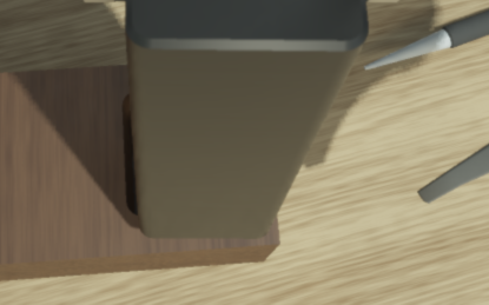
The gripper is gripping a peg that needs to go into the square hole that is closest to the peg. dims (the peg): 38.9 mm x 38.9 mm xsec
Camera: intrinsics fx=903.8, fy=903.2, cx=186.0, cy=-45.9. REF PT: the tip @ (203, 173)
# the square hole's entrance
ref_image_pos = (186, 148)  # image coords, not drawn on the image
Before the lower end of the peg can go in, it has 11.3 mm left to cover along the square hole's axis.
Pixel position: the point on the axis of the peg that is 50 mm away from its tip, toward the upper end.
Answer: (213, 120)

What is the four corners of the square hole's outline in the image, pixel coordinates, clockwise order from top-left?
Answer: (121, 91), (242, 83), (254, 208), (126, 217)

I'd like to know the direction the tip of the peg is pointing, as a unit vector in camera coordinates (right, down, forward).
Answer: [-0.03, 0.49, 0.87]

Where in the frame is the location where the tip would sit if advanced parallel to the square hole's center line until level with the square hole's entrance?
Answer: (203, 179)

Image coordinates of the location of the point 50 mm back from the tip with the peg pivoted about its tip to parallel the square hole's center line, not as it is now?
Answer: (207, 139)

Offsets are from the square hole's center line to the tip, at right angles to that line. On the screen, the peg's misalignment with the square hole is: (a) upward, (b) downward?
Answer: (b) downward

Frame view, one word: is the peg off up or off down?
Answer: down

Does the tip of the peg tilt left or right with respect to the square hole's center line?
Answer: Left

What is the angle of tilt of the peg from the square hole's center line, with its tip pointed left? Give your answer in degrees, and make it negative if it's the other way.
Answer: +2

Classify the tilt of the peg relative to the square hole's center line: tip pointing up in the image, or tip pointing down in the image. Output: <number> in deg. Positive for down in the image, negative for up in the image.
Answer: +6

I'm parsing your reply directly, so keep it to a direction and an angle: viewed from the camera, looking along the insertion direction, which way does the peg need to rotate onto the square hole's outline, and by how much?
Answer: counterclockwise 4°

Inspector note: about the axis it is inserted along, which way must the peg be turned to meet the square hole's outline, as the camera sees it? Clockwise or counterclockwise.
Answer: counterclockwise
